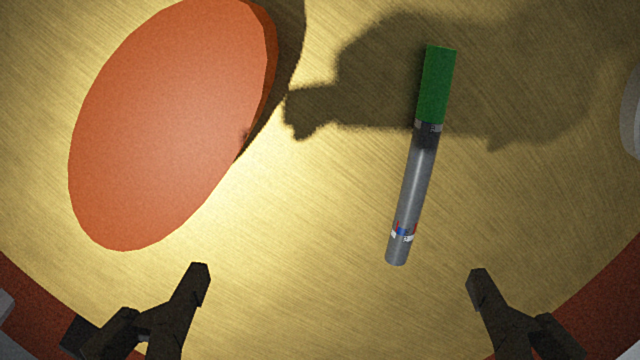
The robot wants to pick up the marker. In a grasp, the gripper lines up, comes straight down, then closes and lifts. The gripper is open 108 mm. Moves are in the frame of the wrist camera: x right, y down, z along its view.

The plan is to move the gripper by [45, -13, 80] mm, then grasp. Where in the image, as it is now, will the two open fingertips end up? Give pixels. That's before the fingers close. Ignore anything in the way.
[319, 219] and [476, 221]

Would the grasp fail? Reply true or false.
false

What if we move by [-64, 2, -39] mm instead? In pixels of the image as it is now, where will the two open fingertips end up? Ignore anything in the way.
[34, 284] and [315, 333]

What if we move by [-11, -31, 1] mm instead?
[183, 195] and [447, 204]

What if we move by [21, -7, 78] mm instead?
[282, 228] and [446, 231]

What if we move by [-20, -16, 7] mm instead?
[171, 228] and [420, 239]

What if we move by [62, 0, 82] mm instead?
[346, 238] and [494, 237]

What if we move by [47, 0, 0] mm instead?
[323, 275] and [549, 266]

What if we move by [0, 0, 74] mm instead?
[248, 239] and [418, 244]
